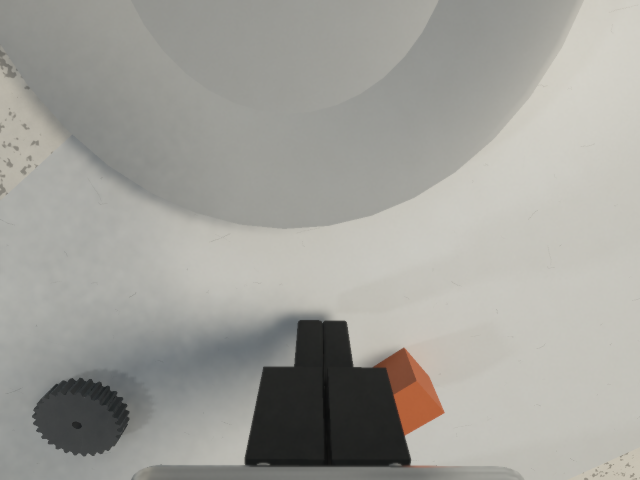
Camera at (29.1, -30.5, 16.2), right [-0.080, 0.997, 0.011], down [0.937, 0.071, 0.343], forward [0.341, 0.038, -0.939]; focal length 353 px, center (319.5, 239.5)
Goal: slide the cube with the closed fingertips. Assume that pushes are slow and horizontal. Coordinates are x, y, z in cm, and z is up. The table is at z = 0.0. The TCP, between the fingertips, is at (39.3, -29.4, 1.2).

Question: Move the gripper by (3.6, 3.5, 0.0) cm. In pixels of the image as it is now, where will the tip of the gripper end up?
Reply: (380, 391)

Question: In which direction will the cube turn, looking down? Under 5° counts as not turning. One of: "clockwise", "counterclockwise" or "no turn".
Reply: counterclockwise
